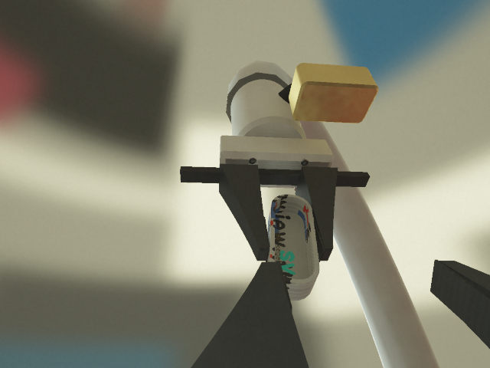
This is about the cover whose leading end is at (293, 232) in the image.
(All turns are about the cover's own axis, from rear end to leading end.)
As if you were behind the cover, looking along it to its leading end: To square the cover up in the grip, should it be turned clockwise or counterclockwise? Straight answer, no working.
clockwise
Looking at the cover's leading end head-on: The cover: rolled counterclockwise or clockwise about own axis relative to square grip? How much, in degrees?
9° clockwise
